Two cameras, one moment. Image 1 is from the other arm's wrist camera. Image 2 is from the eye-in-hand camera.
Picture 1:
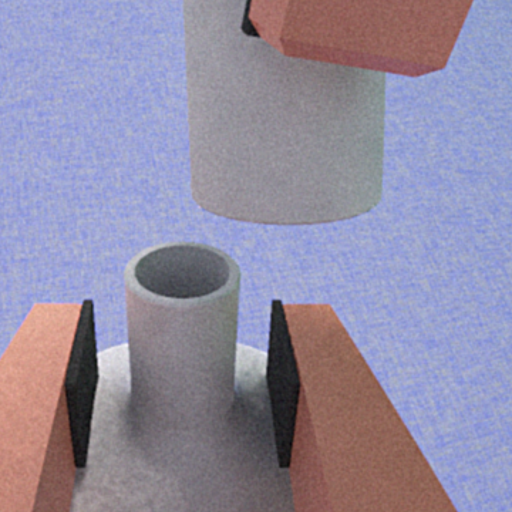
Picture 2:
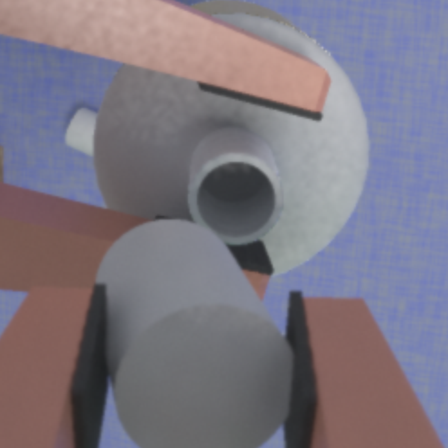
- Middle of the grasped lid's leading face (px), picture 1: [286, 194]
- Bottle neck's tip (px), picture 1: [182, 270]
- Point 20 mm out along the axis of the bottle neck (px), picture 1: [182, 95]
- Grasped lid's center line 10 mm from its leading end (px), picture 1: [286, 87]
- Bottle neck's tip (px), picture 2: [236, 199]
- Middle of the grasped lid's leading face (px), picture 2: [166, 287]
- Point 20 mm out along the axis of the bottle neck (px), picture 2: [241, 247]
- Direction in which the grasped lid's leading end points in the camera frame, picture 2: [-0.18, -0.31, 0.93]
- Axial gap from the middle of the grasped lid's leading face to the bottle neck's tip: 12.7 mm
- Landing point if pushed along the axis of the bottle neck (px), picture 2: [171, 253]
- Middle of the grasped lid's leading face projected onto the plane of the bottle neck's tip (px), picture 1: [276, 305]
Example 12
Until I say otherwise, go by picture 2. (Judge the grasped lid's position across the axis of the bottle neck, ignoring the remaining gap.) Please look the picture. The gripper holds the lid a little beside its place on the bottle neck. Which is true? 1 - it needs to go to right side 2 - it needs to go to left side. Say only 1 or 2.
1
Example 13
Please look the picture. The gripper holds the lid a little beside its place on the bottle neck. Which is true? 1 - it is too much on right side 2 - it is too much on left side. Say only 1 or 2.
2
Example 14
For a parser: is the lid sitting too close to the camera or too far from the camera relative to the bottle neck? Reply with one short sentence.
It is too far from the camera.
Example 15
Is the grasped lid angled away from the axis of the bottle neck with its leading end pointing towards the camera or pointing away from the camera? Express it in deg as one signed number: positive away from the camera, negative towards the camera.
0
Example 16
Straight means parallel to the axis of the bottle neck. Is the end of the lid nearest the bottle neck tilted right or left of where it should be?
left
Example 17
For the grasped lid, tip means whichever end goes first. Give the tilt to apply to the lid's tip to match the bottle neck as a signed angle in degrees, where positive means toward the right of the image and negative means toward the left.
+11°
